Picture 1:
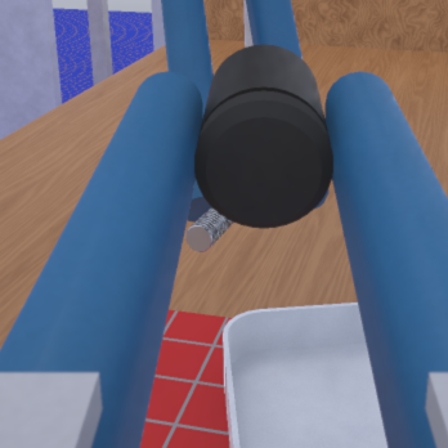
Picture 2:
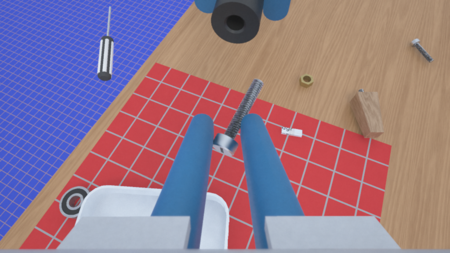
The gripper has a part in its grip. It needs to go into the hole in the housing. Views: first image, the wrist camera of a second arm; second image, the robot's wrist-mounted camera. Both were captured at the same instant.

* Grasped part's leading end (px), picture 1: (198, 239)
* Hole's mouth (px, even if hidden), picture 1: (263, 97)
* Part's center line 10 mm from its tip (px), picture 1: (215, 221)
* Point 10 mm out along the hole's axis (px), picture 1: (263, 81)
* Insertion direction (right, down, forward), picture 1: [0.00, 0.34, -0.94]
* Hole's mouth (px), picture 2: (234, 24)
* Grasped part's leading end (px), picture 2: (258, 82)
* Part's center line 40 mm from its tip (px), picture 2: (221, 150)
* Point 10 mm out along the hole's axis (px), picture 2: (230, 41)
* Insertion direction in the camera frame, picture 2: [0.19, -0.86, 0.47]
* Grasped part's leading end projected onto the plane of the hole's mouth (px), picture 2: (259, 78)
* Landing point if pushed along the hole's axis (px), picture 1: (197, 245)

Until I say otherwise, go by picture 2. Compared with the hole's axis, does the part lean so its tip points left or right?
Right

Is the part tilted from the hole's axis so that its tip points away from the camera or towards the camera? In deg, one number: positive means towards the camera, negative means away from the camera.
+8.8

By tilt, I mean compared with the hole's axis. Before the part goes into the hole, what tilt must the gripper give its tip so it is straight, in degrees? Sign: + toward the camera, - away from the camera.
-8.8°

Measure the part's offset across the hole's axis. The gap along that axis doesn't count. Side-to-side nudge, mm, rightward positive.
-16 mm

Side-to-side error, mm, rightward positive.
16 mm

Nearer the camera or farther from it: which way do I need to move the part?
Nearer the camera.

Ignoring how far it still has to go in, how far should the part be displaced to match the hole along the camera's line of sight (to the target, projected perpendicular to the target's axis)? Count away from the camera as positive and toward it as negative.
-30 mm
